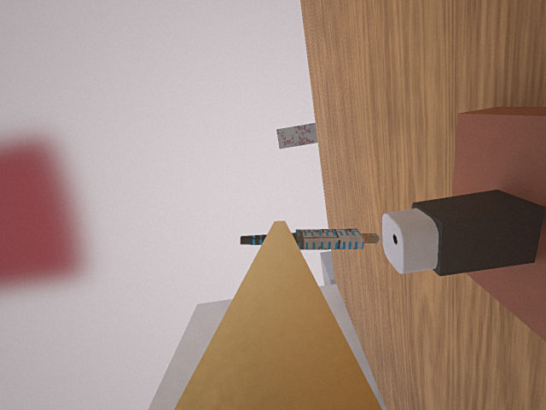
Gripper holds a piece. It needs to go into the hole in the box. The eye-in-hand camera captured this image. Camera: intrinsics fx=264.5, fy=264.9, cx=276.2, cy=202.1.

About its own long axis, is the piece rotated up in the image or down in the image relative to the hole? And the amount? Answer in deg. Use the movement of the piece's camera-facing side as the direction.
Can't tell exactly from this view: somewhere between 6° up and 40° down. A closer look or another angle would help.
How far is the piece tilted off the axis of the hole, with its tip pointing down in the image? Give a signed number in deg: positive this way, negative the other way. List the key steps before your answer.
Tip at (379, 238)
50 mm back along its center line: (268, 239)
If it were straight, that would be at (269, 254)
The difference has a component of 14.8 px up in the image
At about 2.22 px/mm, that's 14.8 / 2.22 = 6.7 mm
Its tail end leans asin(6.7 / 50) = 8° that way, so its tip points down in the image
Answer: 8
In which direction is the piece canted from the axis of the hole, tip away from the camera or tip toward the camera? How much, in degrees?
Away, 3°
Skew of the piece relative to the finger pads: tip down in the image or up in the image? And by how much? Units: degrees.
0°
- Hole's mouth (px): (395, 239)
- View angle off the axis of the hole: 70°
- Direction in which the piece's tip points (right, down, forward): [1.00, -0.02, -0.02]
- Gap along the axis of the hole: 7.0 mm
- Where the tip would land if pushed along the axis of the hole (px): (394, 235)
